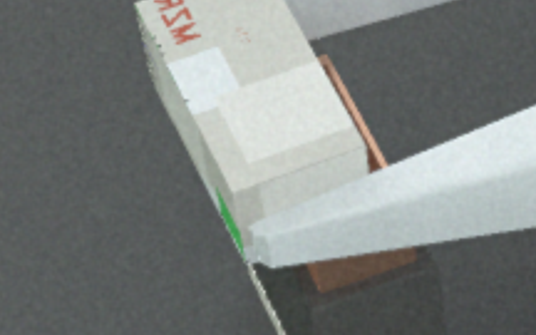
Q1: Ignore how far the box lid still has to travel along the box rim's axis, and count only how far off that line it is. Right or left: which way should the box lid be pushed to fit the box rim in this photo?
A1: It should be pushed to the right.
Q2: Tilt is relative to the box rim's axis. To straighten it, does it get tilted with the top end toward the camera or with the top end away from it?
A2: Top away
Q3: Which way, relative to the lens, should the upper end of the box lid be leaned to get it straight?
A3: Away from the lens
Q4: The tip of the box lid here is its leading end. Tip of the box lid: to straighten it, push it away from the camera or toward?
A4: Toward
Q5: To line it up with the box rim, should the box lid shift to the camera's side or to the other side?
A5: the other side
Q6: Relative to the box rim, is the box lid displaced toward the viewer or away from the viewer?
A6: Toward the viewer
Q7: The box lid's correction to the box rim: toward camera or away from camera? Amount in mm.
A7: Away from camera, 2.6 mm.
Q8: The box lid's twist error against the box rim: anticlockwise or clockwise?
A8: The twist error is anticlockwise.
